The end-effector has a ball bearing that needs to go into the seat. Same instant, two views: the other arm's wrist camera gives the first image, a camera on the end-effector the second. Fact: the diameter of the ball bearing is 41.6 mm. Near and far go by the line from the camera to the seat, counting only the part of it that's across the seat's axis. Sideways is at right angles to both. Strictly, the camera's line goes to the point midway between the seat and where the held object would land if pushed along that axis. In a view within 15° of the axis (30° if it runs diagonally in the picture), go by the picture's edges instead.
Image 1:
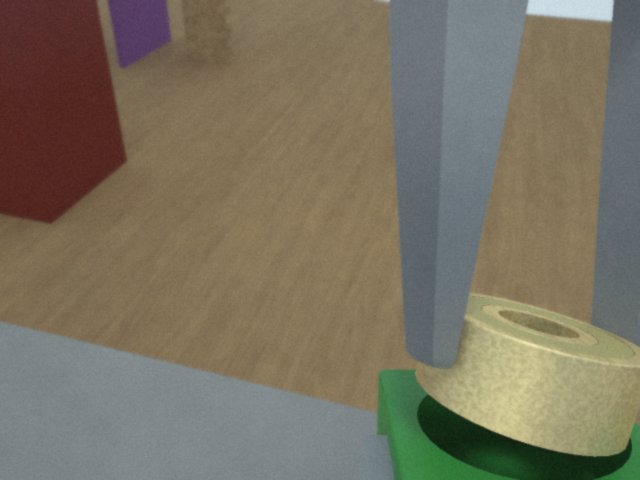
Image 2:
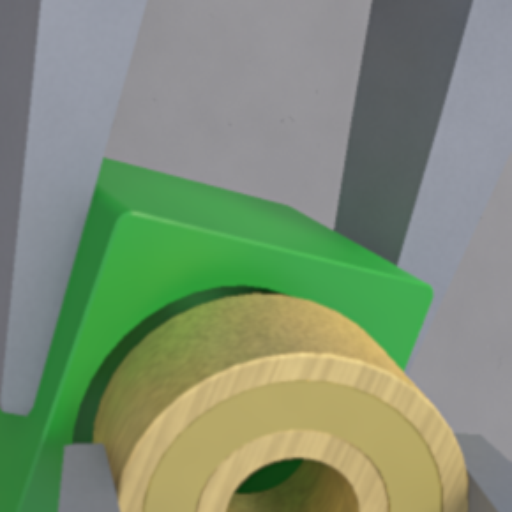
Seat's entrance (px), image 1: [519, 422]
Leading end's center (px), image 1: [515, 401]
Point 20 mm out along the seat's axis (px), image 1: [525, 330]
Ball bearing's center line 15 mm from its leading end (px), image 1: [536, 331]
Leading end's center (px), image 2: [250, 441]
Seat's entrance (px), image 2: [215, 428]
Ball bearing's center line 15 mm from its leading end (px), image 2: [287, 509]
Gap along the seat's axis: 5.6 mm
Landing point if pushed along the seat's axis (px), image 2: [228, 419]
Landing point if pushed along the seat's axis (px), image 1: [514, 426]
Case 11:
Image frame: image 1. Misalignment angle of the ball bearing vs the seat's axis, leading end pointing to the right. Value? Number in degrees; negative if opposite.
-11
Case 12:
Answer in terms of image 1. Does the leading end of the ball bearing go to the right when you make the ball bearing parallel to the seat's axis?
Yes
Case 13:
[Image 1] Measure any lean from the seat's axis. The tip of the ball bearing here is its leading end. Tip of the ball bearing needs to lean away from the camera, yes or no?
Yes
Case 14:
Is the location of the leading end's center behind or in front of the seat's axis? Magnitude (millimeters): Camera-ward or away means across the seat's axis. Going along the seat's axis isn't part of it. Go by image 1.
In front, 2.1 mm
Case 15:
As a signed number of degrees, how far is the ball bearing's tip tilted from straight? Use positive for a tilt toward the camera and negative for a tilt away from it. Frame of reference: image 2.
-9°
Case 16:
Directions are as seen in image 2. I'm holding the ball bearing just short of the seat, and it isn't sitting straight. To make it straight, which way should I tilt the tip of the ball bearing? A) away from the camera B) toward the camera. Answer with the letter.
B
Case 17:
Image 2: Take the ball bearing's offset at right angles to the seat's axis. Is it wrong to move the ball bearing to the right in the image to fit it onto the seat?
Yes
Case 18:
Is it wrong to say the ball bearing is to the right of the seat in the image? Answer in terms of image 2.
No
